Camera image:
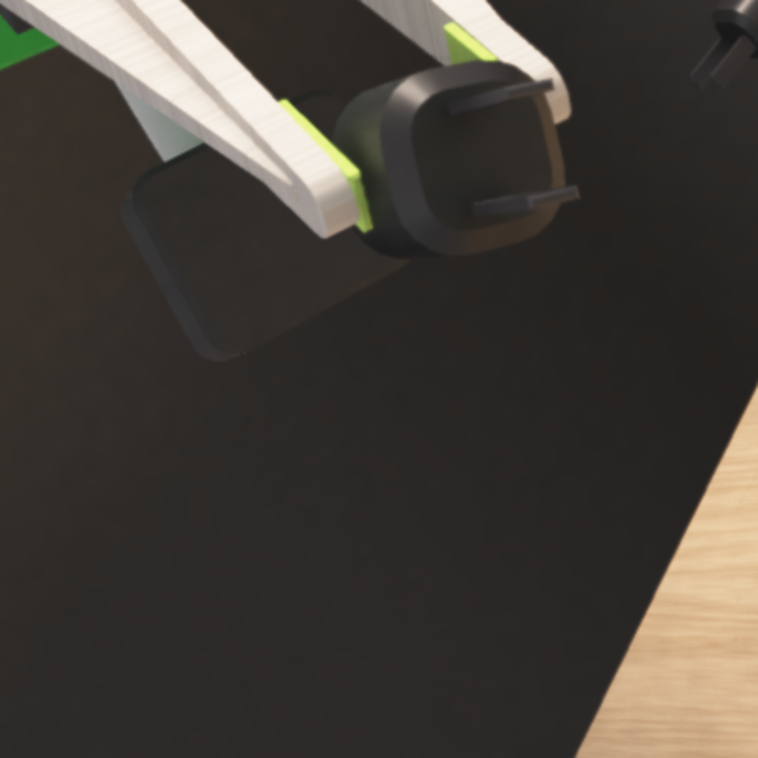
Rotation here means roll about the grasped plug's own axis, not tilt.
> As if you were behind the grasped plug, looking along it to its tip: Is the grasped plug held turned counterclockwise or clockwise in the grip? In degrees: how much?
13 degrees counterclockwise
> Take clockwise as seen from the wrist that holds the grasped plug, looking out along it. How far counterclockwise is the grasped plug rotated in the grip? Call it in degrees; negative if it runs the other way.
+13
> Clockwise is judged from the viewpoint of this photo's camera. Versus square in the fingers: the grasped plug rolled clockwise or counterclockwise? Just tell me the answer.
Clockwise
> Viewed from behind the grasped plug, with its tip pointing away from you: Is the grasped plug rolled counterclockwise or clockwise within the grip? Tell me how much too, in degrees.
13 degrees counterclockwise
